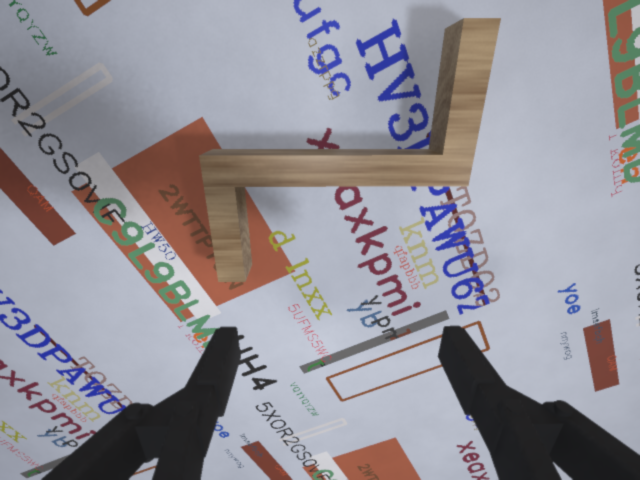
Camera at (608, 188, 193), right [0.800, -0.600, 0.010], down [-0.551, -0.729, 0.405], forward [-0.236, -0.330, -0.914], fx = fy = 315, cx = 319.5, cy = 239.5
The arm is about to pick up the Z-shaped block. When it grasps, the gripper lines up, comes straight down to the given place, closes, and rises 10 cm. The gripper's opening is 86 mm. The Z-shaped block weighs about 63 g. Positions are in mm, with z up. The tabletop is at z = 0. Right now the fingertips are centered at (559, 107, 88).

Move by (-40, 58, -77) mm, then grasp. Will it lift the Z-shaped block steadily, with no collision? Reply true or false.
true
